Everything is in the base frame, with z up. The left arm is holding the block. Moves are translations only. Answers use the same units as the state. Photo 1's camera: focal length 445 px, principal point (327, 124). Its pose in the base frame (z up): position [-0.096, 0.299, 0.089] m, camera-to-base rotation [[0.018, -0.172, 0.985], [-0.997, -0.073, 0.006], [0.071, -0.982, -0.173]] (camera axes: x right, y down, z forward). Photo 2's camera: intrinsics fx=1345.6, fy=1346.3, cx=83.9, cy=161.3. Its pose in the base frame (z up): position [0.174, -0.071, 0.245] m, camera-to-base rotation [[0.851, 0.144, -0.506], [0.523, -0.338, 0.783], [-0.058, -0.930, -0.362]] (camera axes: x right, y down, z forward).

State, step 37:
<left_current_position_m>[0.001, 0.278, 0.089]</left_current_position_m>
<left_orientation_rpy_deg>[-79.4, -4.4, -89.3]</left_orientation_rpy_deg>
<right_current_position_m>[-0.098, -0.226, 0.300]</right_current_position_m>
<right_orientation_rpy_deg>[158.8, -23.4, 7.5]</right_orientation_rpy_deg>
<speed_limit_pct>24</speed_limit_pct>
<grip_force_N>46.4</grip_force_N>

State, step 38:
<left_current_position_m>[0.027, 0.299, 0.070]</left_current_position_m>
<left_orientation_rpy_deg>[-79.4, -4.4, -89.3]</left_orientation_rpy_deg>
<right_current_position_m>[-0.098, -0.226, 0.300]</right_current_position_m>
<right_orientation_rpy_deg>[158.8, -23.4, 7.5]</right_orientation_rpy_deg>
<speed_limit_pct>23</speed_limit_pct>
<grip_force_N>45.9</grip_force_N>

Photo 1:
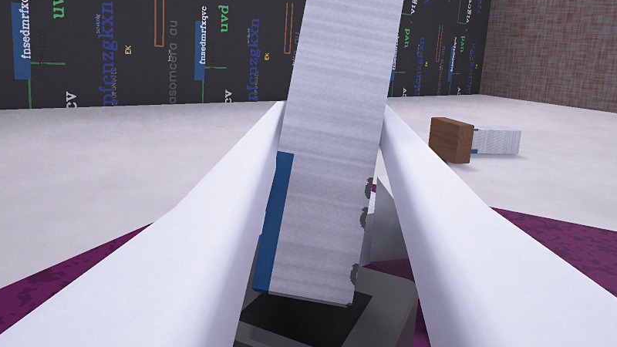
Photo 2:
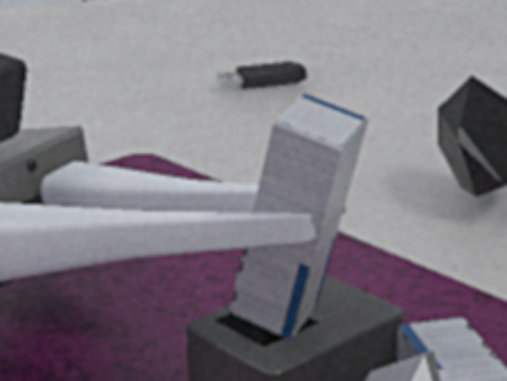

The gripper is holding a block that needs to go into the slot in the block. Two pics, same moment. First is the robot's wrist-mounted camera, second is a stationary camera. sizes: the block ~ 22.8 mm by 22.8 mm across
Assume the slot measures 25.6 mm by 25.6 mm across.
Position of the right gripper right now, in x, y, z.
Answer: [-0.098, -0.226, 0.300]
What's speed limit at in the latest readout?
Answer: 23%
